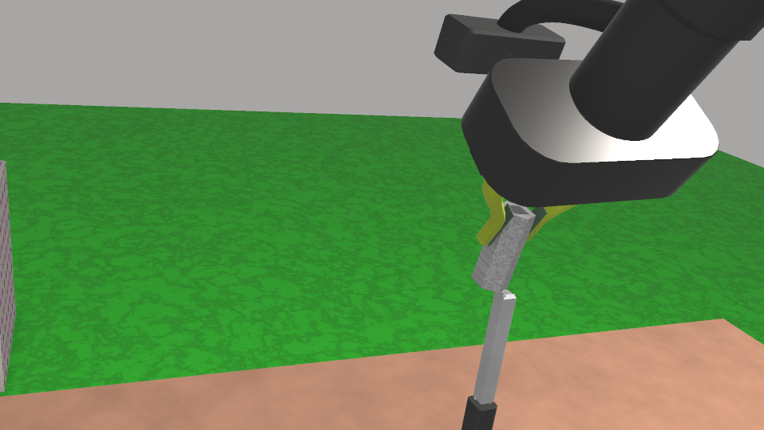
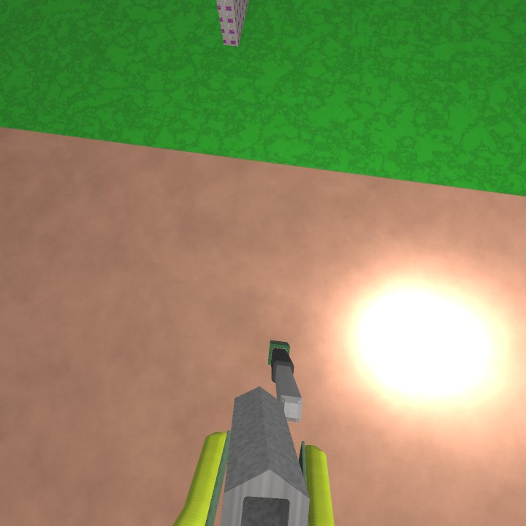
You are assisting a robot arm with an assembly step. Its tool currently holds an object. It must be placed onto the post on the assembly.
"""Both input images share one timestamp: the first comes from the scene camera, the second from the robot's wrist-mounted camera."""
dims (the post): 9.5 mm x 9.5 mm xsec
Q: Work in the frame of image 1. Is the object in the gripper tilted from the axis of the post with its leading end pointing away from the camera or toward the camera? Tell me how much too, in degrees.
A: Away, 1 deg
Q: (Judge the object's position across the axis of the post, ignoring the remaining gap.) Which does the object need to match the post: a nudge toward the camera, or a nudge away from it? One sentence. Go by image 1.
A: It needs a nudge away from the camera.
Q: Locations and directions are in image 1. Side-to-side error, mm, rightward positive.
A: -10.3 mm
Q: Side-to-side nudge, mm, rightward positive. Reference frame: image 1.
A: 10.3 mm
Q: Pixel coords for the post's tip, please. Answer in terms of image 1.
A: (506, 291)
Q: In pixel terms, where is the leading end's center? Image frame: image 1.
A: (489, 282)
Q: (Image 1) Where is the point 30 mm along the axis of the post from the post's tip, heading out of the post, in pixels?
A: (516, 244)
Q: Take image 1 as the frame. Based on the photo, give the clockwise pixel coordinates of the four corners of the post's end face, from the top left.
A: (496, 289), (508, 288), (515, 294), (504, 295)
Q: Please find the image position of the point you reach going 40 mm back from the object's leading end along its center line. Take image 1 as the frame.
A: (513, 220)
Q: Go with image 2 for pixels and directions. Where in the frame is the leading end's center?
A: (256, 414)
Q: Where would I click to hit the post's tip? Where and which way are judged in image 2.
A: (290, 410)
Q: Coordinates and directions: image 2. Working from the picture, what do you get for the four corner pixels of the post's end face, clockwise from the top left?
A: (282, 398), (300, 401), (299, 421), (280, 419)
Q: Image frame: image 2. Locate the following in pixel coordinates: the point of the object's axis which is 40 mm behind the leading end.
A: (262, 498)
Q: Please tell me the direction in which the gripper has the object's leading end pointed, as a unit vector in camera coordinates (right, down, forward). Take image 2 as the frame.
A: [-0.06, 0.09, 0.99]
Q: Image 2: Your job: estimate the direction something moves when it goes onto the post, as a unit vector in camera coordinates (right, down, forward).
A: [0.03, 0.21, 0.98]
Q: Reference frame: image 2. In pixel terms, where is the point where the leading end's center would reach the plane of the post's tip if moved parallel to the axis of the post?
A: (257, 407)
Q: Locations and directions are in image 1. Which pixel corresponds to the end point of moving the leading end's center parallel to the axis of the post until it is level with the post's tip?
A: (486, 294)
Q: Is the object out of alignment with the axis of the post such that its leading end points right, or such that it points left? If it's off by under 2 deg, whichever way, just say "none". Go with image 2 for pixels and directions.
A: Left
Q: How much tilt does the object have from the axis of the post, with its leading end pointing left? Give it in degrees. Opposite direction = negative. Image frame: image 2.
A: 5
